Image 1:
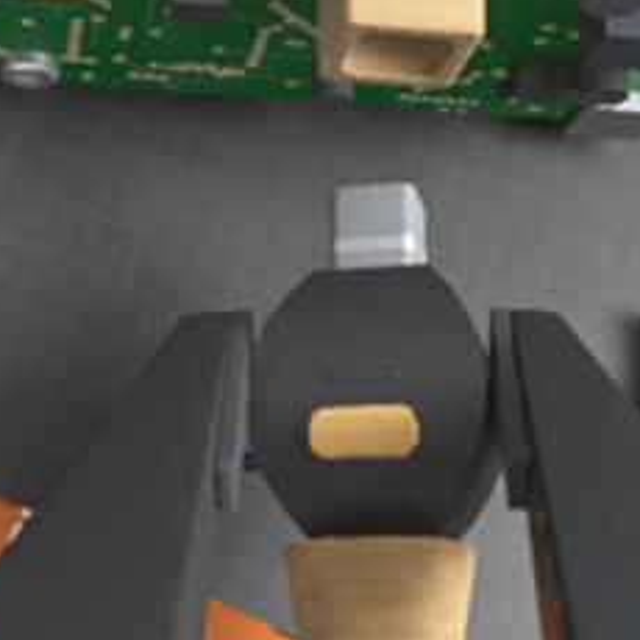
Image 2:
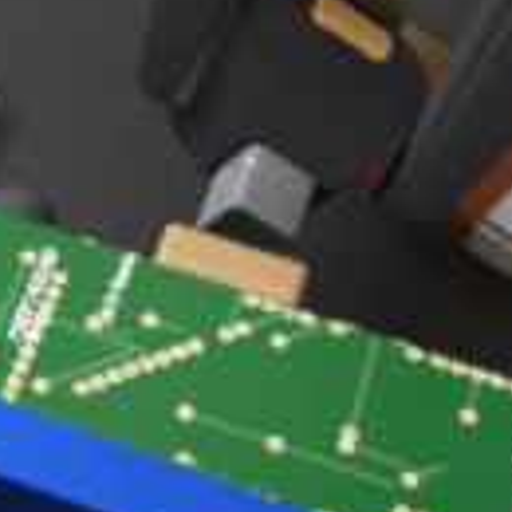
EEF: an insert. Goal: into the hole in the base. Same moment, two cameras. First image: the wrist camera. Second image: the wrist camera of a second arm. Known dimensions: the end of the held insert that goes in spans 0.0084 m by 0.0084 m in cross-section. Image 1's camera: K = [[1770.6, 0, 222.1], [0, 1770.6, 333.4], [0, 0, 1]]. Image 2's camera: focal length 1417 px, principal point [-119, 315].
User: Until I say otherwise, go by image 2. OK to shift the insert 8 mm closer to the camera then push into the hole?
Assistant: No. Roll the insert 24 degrees clockwise, as seen from its back end. Then make that move, and guide it straight in.
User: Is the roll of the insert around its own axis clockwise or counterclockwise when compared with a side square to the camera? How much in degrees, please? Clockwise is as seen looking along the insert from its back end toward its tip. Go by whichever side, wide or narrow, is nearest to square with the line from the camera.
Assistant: Counterclockwise, 24 degrees
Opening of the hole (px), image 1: [398, 57]
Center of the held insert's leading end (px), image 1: [377, 199]
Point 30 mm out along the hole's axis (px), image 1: [401, 353]
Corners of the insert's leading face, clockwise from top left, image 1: [330, 188], [410, 182], [423, 210], [346, 215]
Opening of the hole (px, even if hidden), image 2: [226, 282]
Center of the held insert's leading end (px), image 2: [244, 238]
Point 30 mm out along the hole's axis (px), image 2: [302, 65]
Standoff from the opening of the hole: 12 mm
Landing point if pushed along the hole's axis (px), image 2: [213, 327]
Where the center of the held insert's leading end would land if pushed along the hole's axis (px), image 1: [377, 90]
